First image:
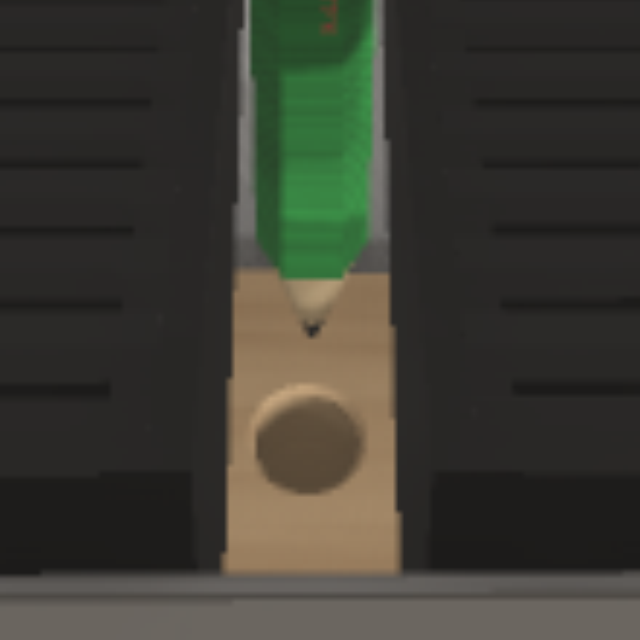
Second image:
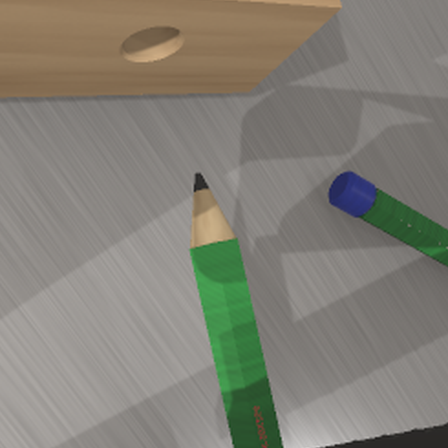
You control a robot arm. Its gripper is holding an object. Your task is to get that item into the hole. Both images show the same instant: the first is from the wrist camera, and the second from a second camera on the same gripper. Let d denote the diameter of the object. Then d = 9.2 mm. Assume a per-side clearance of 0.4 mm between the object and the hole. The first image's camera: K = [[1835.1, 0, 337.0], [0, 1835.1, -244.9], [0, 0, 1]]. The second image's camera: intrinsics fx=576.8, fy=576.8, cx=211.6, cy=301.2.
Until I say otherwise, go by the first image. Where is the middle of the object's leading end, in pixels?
[312, 333]

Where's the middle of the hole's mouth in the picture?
[307, 438]

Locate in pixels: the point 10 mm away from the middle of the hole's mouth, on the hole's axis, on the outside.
[309, 380]

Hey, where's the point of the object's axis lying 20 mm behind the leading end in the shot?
[312, 171]

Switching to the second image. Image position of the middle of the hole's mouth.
[152, 45]

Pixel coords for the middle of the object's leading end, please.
[197, 173]

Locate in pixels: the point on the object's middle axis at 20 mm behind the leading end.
[224, 292]

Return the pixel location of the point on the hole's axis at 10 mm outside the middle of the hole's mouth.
[165, 100]

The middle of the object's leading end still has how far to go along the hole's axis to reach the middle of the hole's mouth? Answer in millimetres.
25 mm

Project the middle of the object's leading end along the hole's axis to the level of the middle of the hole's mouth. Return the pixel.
[162, 30]

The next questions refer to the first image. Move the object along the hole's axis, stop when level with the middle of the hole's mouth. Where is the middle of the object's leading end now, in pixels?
[306, 482]

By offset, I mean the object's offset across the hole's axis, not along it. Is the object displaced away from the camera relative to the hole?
No

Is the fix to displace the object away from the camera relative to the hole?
Yes

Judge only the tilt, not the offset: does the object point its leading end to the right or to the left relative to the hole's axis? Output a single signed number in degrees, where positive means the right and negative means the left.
1

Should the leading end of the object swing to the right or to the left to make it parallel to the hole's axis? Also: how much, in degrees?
left, 1°

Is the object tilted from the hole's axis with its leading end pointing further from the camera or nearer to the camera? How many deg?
nearer, 5°

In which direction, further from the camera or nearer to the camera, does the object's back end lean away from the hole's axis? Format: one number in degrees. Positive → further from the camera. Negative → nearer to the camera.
5

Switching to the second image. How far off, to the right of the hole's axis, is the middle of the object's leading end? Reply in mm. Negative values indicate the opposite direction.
2
